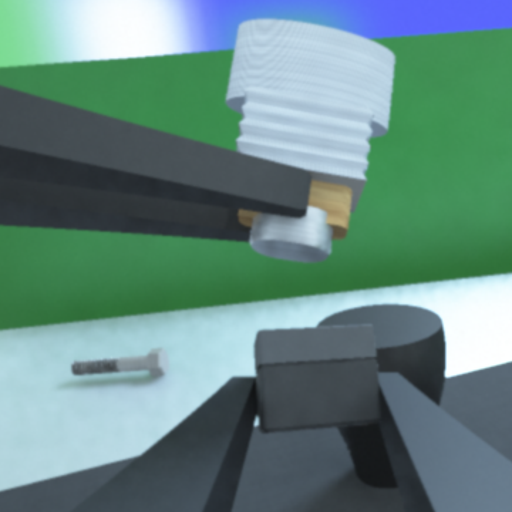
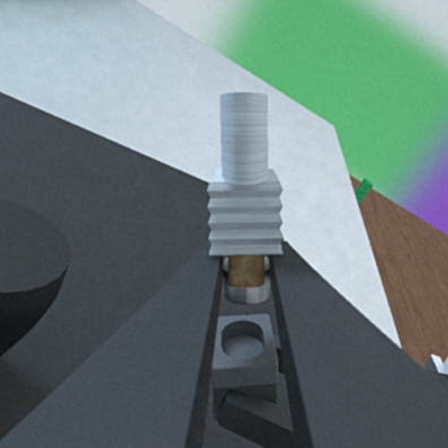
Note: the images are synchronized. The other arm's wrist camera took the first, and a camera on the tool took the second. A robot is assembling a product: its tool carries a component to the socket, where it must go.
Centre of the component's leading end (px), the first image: (289, 251)
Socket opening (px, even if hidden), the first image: (310, 335)
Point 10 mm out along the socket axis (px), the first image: (308, 299)
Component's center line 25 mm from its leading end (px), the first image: (301, 168)
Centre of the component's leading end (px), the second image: (246, 292)
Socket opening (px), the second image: (242, 338)
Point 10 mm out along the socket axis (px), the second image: (242, 316)
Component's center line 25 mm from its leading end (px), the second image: (245, 222)
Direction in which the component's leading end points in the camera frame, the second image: [0.00, 0.98, 0.20]
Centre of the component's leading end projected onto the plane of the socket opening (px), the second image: (247, 345)
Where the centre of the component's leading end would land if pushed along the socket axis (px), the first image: (295, 334)
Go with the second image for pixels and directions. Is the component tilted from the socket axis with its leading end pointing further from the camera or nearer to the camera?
Nearer
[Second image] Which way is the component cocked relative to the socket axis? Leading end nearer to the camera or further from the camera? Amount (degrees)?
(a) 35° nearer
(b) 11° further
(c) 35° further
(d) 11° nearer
d
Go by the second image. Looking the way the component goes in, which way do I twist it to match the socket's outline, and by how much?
Counterclockwise, 3°
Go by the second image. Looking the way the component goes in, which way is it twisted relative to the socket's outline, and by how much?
Clockwise, 3°
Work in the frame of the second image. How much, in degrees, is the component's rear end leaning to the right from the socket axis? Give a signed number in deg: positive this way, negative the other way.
0
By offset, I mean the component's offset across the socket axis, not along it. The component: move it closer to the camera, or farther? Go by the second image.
Farther
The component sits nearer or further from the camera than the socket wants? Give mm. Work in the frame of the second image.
Nearer, 4.1 mm.
